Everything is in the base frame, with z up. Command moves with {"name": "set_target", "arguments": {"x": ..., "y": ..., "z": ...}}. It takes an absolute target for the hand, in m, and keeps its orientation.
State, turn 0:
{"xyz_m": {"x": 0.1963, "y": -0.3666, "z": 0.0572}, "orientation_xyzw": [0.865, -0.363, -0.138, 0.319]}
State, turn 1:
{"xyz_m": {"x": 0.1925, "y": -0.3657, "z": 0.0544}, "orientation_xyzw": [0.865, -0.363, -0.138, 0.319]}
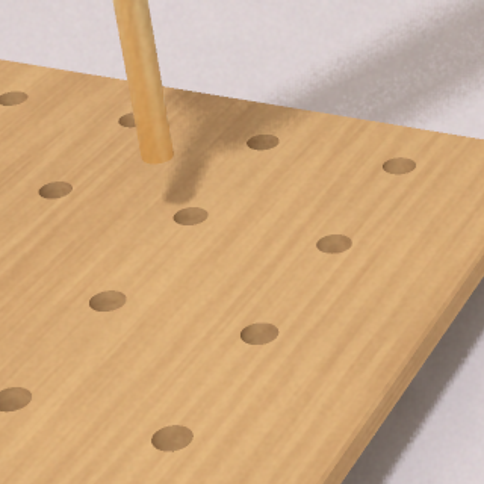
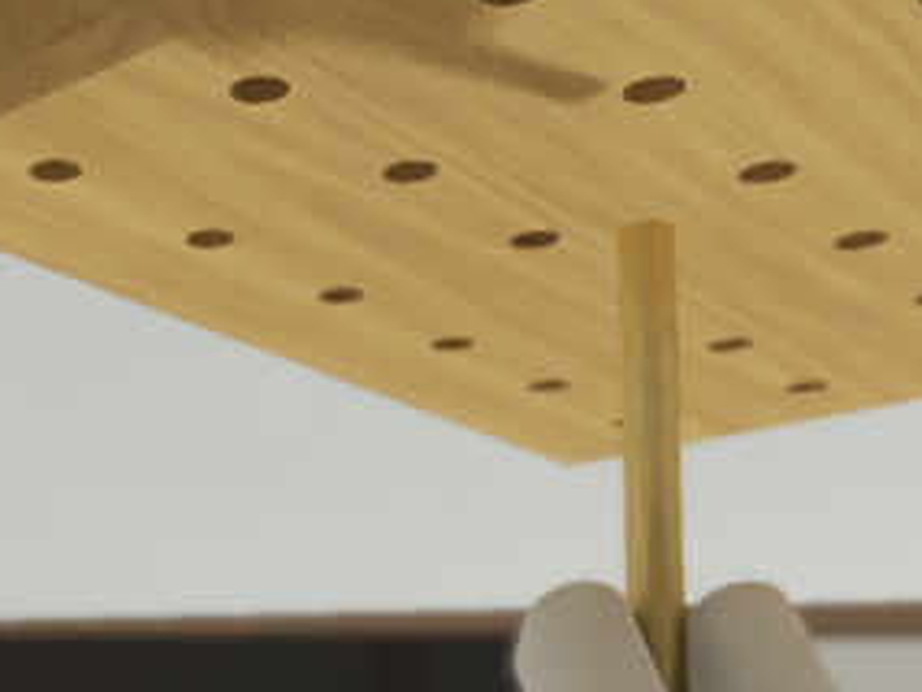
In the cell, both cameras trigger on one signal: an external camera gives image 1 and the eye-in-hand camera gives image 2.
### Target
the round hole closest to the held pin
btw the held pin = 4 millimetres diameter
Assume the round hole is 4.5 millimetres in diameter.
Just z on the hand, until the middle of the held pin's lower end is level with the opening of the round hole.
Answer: {"name": "set_target", "arguments": {"x": 0.1925, "y": -0.3657, "z": 0.0449}}

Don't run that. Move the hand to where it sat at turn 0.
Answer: {"name": "set_target", "arguments": {"x": 0.1963, "y": -0.3666, "z": 0.0572}}
